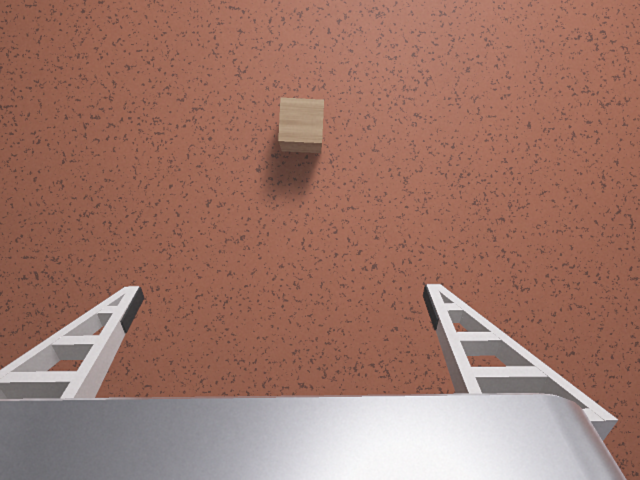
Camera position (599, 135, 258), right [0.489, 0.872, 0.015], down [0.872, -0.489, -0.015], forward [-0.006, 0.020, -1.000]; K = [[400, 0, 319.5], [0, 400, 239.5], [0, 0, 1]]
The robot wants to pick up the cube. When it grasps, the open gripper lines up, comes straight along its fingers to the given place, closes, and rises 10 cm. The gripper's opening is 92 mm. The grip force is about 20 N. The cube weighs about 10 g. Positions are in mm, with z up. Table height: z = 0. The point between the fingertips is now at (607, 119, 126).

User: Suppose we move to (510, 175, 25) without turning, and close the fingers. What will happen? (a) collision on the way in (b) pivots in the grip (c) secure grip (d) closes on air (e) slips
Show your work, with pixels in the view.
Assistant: Open fingertips: (222, 80) and (379, 80)
Their height above the table: 25 mm
Way in: clear.
Between the pads: nothing. They close 6 mm to the side of it.
Answer: d

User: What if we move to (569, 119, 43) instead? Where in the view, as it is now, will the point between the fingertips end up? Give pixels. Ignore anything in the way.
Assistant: (261, 212)

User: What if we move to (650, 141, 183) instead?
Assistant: (477, 467)

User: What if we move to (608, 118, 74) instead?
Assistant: (292, 281)

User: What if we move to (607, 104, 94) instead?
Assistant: (258, 299)

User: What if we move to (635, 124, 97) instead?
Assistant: (335, 338)

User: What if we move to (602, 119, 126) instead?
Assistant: (276, 278)

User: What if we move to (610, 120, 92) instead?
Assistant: (298, 286)

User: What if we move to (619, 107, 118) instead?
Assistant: (274, 335)
